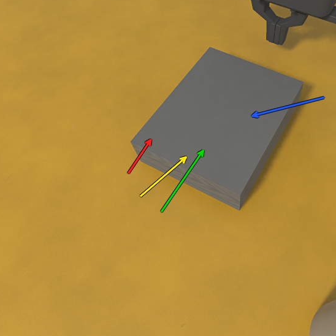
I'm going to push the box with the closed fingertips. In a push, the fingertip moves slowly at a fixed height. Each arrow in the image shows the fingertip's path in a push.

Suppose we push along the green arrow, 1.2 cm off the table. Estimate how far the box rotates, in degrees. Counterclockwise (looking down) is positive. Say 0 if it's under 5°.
0
